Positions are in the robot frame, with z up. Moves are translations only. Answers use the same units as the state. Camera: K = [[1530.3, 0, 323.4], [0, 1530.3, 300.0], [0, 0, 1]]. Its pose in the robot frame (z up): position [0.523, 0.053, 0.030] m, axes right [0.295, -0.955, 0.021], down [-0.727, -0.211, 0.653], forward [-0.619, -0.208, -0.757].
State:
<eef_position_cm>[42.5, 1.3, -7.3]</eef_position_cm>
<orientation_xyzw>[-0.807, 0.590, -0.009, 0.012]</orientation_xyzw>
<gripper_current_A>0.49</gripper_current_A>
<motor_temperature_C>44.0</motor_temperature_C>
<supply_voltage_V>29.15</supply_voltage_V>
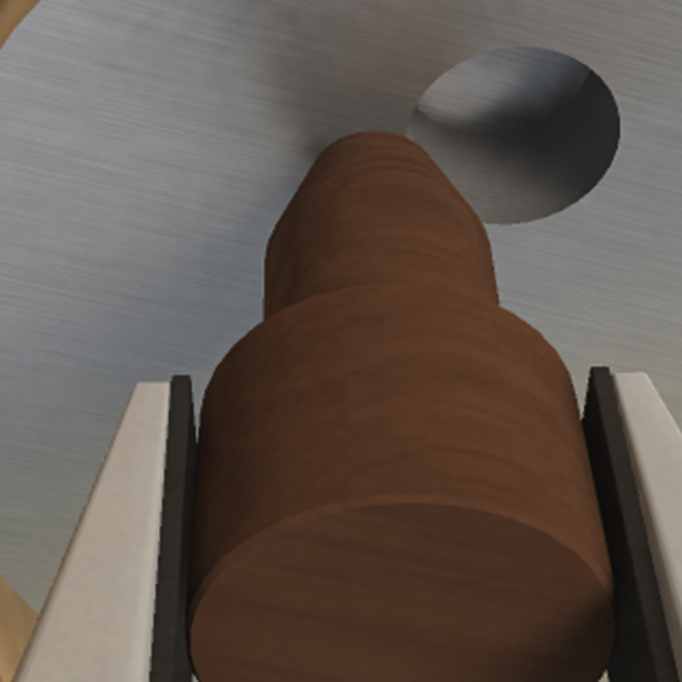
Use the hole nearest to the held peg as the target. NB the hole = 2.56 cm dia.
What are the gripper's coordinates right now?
[42.5, 1.3, -7.3]
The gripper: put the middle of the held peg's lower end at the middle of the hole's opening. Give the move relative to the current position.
[0.8, -1.5, -0.4]
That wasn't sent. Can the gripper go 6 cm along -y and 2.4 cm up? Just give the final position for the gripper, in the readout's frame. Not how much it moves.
[42.5, -4.7, -4.9]
